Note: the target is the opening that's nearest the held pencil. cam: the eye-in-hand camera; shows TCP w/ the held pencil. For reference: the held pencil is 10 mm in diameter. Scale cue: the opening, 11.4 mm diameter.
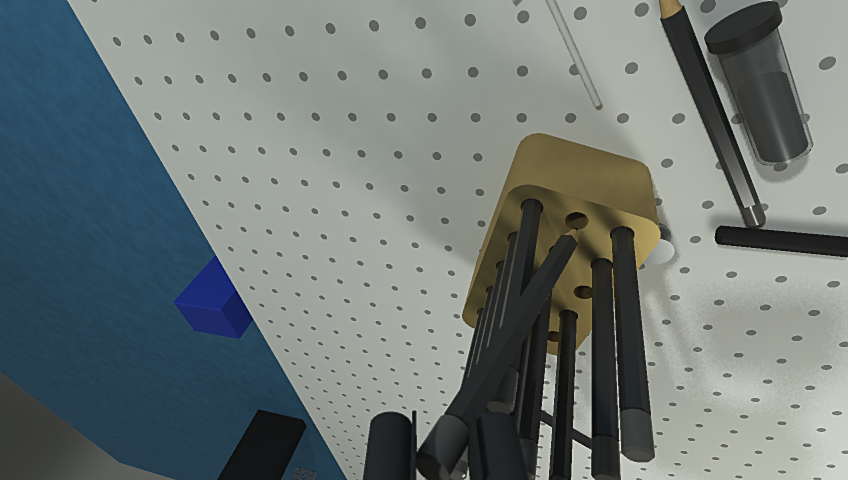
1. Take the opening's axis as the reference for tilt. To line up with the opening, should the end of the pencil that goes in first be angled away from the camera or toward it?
toward
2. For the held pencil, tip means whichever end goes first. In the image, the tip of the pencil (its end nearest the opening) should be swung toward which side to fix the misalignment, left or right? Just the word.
left
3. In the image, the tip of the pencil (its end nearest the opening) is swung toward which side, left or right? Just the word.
right
